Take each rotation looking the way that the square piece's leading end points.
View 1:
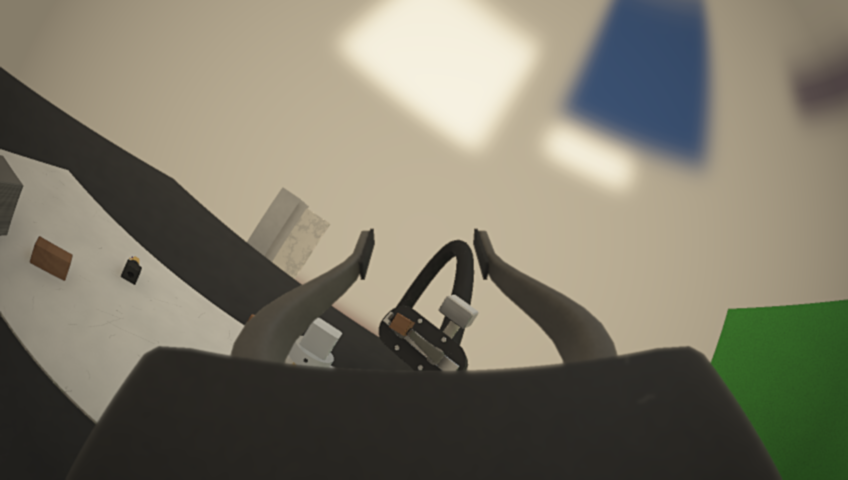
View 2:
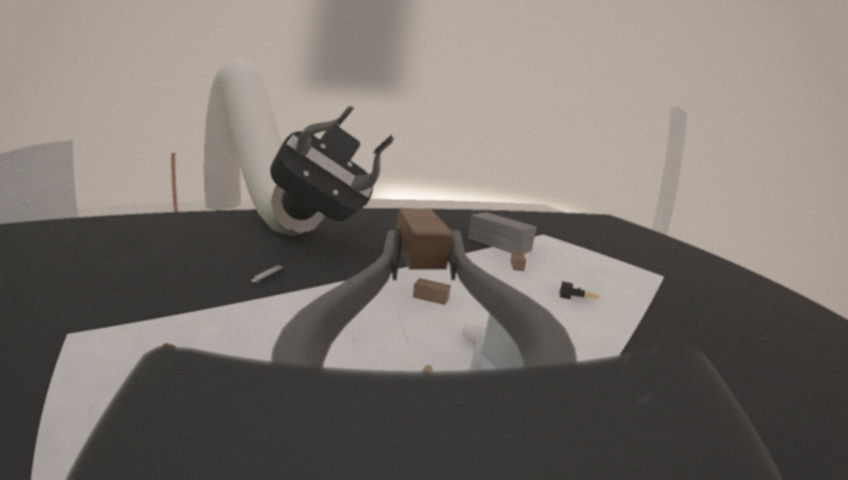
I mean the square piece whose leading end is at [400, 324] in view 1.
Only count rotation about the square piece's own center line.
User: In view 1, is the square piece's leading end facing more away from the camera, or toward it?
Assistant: Toward

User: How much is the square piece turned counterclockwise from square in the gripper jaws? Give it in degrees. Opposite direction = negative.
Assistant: -7

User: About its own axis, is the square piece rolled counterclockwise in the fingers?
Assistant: No
